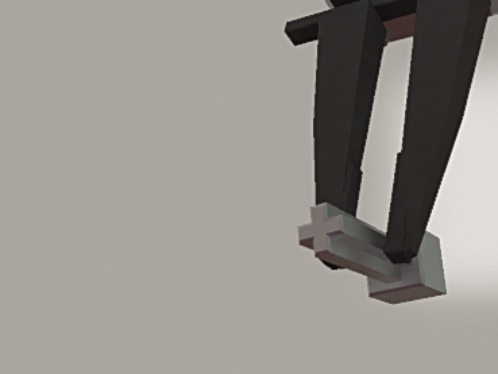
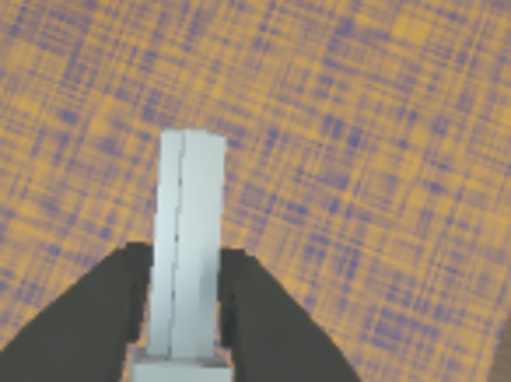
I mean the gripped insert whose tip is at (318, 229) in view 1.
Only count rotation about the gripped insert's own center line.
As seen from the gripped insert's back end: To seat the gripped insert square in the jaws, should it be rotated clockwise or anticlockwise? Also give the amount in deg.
anticlockwise, 7°
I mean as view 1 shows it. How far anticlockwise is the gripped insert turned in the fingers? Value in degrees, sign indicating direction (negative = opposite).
7
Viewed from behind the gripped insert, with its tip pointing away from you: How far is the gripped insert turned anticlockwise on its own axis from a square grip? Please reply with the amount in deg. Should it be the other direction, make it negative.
-7
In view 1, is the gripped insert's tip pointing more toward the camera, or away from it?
toward
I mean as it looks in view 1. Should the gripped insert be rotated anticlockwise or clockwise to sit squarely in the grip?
clockwise
